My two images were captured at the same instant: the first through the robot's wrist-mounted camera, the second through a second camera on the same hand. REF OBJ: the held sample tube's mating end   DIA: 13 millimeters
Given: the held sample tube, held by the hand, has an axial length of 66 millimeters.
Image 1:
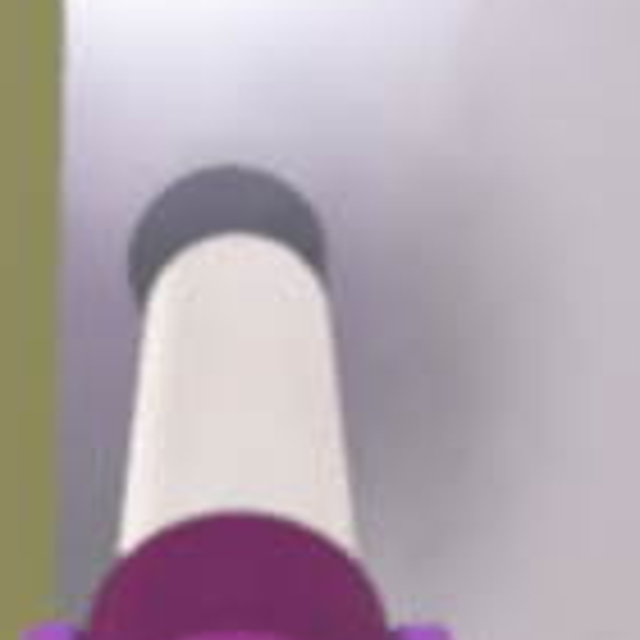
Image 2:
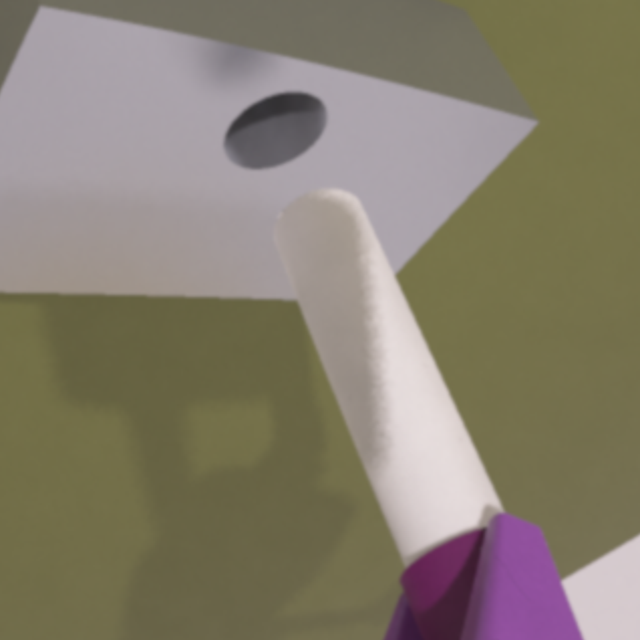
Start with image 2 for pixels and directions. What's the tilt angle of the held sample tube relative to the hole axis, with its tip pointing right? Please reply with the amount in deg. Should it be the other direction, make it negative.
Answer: 2
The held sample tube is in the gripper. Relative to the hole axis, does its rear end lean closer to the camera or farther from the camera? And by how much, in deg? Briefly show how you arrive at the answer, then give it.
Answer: If it were straight, the held sample tube would be seen about 57° from end-on
It's seen about 52° from end-on
Its rear end leans 57 - 52 = 5° closer to the camera, so its tip points farther from the camera
=> closer, 5 degrees
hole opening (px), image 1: (229, 265)
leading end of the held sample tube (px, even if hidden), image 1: (237, 316)
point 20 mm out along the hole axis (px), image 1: (238, 328)
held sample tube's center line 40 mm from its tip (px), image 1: (237, 546)
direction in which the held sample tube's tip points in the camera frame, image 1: [0.00, -0.30, 0.95]
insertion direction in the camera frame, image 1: [-0.04, -0.23, 0.97]
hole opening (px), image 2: (276, 131)
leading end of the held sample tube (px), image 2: (315, 218)
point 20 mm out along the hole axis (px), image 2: (323, 234)
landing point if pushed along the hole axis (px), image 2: (276, 132)
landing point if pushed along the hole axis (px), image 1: (229, 264)
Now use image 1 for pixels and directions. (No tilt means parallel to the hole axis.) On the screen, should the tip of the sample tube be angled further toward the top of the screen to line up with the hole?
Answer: No
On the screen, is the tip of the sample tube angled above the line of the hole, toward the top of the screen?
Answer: Yes
